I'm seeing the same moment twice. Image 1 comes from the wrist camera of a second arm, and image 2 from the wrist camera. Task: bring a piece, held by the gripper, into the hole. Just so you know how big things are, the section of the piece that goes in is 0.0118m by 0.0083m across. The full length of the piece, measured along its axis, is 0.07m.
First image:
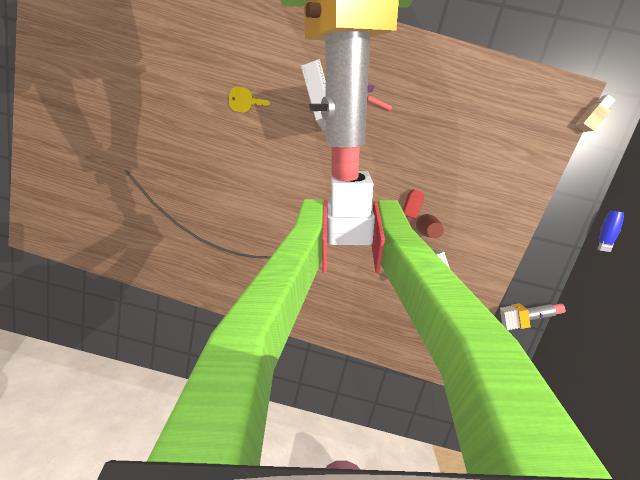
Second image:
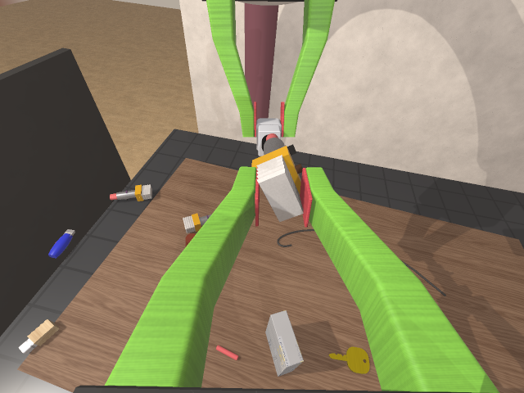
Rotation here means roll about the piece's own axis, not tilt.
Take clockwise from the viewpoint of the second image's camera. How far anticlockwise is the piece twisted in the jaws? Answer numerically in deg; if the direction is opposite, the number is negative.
25
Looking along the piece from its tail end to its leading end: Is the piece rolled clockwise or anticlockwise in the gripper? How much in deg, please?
Anticlockwise, 25°
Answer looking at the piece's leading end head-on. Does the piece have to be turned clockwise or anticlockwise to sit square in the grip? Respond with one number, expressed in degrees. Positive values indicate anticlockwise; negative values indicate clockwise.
25
